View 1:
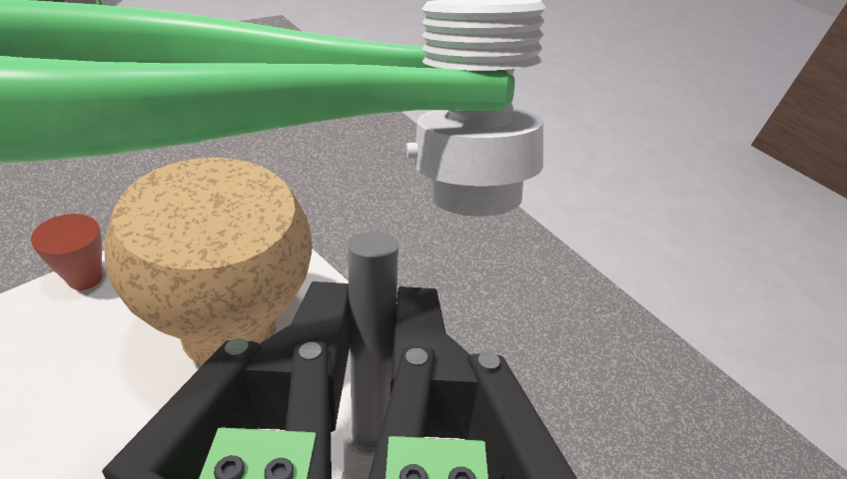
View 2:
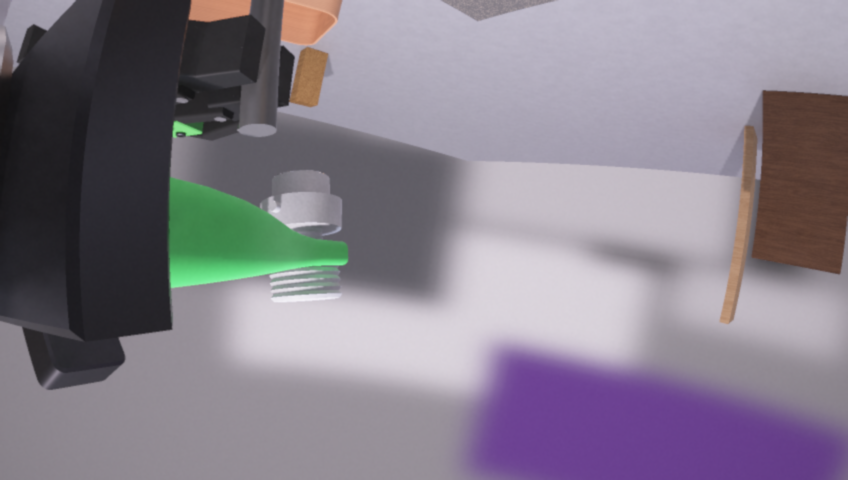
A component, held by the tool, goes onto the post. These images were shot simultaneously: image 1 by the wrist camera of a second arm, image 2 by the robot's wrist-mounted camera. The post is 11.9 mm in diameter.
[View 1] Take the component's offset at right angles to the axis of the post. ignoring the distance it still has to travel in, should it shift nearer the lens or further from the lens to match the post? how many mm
nearer the lens, 4 mm
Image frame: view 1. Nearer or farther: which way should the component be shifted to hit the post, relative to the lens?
Nearer
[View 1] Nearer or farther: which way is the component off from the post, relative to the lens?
Farther
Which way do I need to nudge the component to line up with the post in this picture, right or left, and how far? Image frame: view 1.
Left, 23 mm
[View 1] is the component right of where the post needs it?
yes
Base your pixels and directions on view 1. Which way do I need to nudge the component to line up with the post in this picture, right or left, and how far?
Left, 23 mm
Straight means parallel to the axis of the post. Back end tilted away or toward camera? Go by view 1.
away
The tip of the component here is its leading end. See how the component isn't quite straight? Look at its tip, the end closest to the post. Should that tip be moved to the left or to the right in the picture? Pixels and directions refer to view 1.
Left
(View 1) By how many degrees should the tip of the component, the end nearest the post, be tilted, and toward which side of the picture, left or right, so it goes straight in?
3.9° to the left
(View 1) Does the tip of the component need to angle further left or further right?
Further left
